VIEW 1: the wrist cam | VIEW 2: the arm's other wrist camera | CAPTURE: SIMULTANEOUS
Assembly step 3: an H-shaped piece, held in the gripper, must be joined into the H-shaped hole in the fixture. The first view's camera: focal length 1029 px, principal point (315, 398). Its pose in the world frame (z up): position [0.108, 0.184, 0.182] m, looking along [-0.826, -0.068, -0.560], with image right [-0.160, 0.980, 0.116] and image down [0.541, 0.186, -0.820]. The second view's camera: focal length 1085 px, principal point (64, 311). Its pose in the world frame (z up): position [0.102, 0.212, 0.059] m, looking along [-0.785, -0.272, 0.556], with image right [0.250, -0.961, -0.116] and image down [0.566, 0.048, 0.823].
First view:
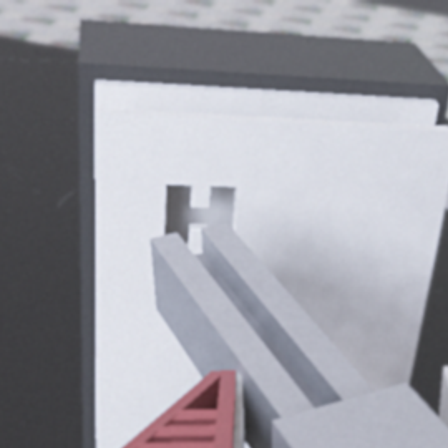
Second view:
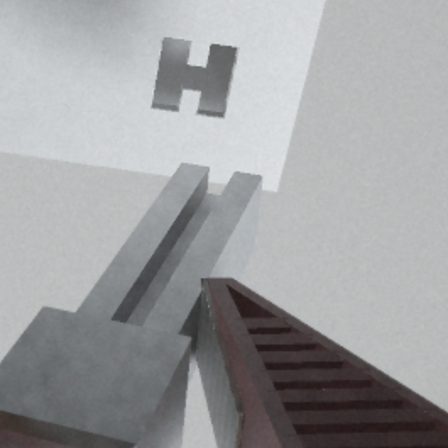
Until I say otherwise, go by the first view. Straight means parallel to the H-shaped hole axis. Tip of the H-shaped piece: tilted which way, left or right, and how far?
16° to the left
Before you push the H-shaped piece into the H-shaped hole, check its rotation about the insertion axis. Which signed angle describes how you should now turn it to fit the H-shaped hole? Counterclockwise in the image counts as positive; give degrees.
-6°
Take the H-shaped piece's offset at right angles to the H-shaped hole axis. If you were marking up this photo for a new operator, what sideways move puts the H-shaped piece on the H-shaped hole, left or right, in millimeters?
Right, 2 mm
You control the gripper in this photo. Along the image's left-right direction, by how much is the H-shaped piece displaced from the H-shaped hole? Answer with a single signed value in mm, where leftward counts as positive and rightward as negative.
+2 mm
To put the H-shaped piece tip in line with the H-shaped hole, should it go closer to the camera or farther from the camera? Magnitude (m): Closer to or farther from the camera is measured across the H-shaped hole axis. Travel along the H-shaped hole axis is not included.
0.006 m farther
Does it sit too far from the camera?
No.
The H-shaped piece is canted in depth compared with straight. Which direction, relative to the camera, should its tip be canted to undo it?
Away from the camera
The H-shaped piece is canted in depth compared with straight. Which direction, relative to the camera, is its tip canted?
Toward the camera
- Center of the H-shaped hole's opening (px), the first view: (200, 218)
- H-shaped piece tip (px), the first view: (191, 266)
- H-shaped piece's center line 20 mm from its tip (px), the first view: (253, 347)
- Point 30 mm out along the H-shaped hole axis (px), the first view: (220, 320)
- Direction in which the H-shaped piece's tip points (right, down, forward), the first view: [-0.44, -0.55, 0.71]
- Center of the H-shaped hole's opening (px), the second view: (194, 78)
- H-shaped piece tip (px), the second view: (218, 206)
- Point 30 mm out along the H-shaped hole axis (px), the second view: (197, 172)
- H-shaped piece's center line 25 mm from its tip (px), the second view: (161, 303)
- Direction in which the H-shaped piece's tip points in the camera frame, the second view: [0.35, -0.49, 0.80]
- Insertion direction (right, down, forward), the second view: [0.08, -0.55, 0.83]
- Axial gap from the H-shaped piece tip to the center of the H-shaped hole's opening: 0.026 m
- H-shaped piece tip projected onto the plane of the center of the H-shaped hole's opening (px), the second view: (212, 120)
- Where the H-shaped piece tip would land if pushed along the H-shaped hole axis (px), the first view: (176, 181)
